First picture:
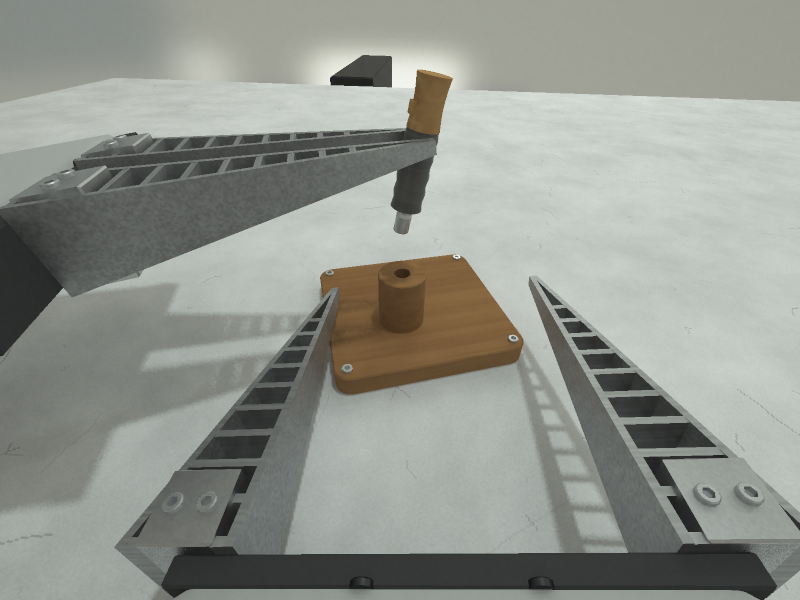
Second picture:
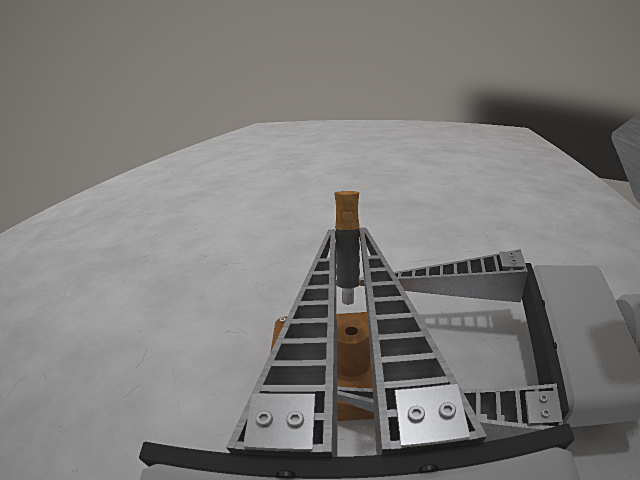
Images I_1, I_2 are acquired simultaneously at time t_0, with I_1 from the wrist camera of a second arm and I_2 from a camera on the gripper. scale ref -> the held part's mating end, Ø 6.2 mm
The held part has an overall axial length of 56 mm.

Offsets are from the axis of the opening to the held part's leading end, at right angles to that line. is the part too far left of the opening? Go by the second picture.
yes
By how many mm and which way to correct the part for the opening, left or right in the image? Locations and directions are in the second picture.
1.4 mm right
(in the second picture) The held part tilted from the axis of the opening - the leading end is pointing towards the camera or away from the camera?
towards
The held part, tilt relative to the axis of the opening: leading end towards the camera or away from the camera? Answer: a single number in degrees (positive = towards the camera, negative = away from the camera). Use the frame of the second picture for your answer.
10.1
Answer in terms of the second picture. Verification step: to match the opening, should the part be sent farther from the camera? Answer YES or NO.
YES
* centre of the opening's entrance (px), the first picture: [402, 273]
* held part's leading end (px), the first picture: [400, 230]
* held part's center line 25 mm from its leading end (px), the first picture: [413, 170]
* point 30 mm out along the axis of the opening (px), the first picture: [403, 209]
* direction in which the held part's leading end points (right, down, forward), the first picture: [-0.20, 0.79, 0.59]
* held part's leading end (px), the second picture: [348, 302]
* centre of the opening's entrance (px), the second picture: [351, 330]
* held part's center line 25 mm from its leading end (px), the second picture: [347, 256]
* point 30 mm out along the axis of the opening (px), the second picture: [350, 285]
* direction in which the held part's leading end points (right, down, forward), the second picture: [0.03, 0.96, 0.27]
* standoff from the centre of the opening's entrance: 19.9 mm
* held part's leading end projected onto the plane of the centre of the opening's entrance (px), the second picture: [348, 331]
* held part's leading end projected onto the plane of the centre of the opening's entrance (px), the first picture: [400, 271]
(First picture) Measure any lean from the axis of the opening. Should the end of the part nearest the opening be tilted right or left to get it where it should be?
right
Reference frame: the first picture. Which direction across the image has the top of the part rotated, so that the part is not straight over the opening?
Right
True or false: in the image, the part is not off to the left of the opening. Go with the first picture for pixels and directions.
False
